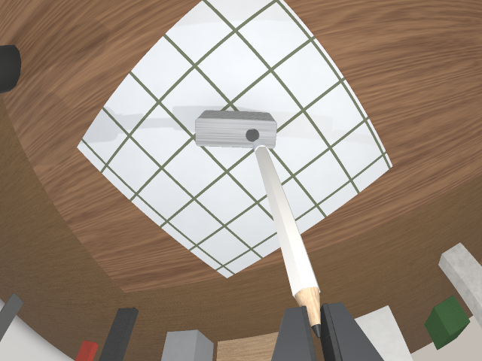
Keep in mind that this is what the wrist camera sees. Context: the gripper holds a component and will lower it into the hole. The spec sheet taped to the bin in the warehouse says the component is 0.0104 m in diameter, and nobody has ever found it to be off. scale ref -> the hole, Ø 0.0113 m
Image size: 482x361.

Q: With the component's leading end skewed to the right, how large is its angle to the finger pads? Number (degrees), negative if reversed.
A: -4
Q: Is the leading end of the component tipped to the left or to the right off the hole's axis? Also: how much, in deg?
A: 2 degrees left
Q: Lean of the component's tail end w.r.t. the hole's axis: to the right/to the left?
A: Right
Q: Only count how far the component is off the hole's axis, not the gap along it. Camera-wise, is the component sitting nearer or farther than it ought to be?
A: farther
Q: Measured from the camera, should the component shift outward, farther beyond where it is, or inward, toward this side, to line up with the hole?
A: Inward
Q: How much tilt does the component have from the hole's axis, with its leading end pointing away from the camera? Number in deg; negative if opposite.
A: -6
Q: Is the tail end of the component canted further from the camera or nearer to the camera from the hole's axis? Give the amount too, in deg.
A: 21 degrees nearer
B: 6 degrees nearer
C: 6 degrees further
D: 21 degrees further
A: C
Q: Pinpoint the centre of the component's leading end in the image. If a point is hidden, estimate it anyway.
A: (259, 144)
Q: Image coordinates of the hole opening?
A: (252, 135)
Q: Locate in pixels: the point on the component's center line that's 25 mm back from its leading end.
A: (263, 158)
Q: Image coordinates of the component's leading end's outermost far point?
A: (260, 149)
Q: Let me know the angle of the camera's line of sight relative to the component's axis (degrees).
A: 24
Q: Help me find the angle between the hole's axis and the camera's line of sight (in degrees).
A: 15
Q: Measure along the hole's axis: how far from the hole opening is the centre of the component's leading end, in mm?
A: Can't tell exactly when looking along the axis: about 8 to 29 mm. A look from the side would help.
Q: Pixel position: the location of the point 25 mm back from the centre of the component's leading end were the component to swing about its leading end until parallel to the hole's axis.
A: (261, 155)
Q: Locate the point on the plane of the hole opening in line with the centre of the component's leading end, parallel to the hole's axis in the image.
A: (257, 140)
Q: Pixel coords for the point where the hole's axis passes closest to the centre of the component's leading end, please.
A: (253, 139)
